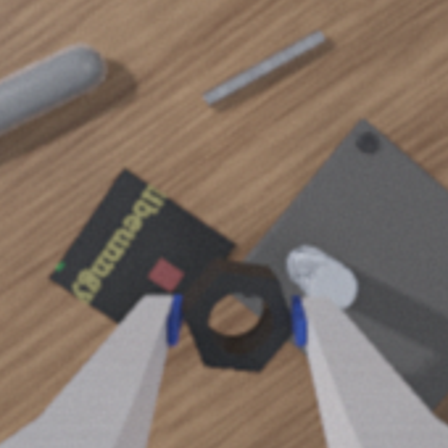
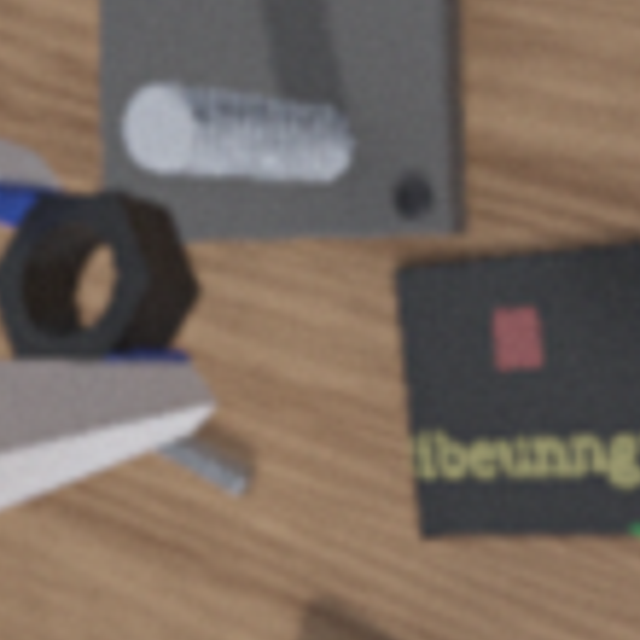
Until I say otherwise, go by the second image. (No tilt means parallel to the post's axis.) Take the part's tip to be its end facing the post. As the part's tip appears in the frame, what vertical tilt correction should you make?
Tip tilted up

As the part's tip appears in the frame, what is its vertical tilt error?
Tip tilted down

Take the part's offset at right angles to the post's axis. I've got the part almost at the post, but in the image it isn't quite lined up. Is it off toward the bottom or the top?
bottom

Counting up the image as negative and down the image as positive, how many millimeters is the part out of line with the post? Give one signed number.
+20.4 mm

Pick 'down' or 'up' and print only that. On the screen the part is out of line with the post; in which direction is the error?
down

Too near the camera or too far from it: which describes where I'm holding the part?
Too near the camera.
